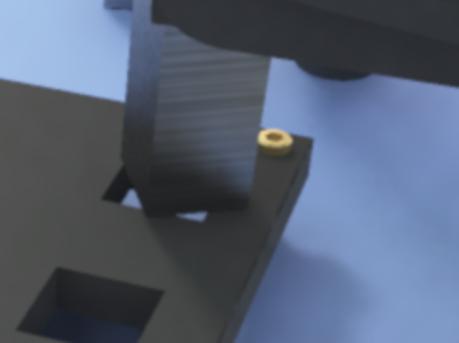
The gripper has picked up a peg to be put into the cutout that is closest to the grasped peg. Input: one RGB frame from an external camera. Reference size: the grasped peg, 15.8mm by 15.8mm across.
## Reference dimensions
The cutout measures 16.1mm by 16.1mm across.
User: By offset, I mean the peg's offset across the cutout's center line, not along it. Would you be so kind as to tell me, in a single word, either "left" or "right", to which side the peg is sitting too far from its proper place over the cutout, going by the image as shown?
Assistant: right
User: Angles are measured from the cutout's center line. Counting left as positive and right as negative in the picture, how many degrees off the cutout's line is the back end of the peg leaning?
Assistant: -2°
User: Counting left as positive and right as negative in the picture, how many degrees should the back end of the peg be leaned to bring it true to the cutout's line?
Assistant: 2°
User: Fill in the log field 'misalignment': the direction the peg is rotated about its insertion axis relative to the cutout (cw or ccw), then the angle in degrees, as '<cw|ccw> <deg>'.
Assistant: ccw 32
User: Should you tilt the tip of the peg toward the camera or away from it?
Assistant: toward
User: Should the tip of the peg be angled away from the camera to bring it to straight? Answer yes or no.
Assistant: no
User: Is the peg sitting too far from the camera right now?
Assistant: No
